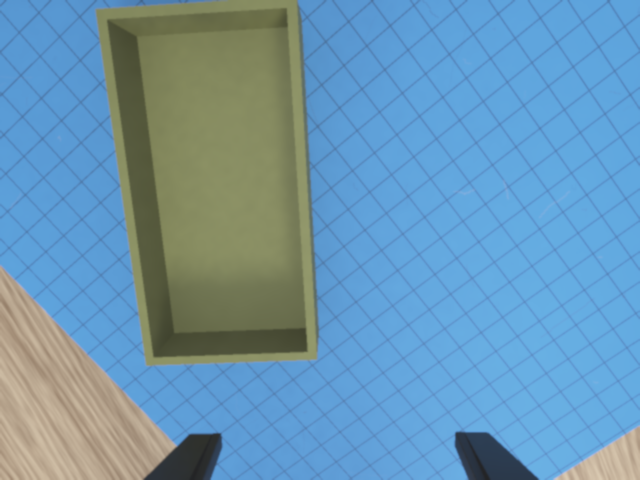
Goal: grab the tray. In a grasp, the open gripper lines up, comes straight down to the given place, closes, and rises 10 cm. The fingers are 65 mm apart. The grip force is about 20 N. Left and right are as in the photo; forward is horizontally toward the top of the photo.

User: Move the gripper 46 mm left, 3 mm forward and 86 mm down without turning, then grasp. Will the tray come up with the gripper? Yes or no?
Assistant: No

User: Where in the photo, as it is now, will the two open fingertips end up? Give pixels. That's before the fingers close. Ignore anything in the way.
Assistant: (170, 315) and (307, 313)

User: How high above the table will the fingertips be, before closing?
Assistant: 18 mm

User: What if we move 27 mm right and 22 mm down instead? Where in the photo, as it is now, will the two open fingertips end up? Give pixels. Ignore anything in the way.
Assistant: (319, 398) and (519, 396)

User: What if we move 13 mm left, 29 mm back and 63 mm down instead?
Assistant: (230, 404) and (380, 403)
